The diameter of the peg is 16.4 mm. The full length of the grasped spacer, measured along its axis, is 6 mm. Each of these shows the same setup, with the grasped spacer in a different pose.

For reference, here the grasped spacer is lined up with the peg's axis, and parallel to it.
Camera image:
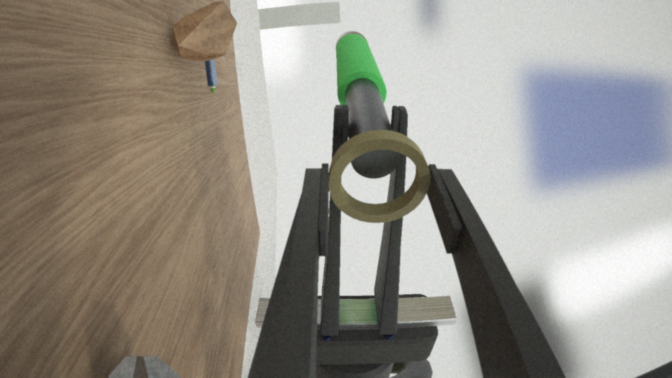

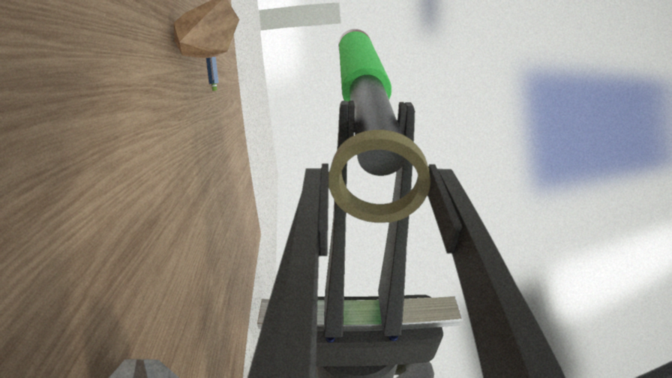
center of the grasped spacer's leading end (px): [379, 173]
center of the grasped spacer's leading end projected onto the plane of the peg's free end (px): [377, 161]

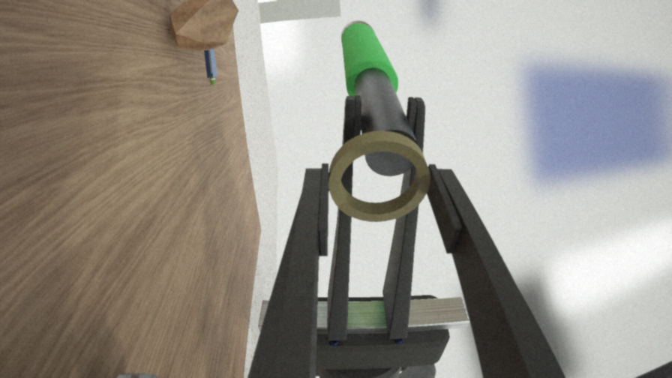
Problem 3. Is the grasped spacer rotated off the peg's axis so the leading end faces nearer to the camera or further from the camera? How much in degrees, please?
nearer, 2°
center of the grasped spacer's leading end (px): [378, 173]
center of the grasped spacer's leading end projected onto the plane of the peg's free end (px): [377, 172]

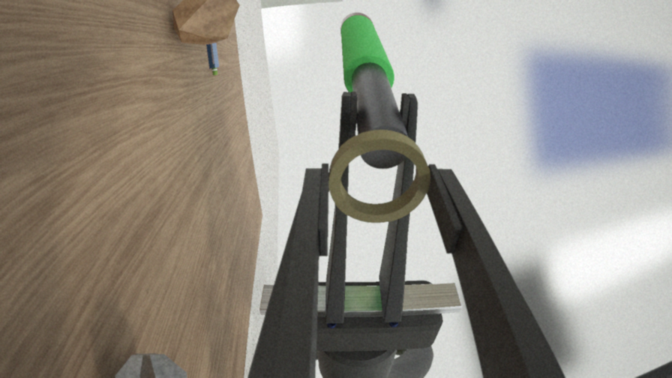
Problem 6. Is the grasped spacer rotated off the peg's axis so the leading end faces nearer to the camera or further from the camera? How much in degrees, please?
further, 3°
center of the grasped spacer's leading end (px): [378, 173]
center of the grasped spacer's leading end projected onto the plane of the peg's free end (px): [375, 159]
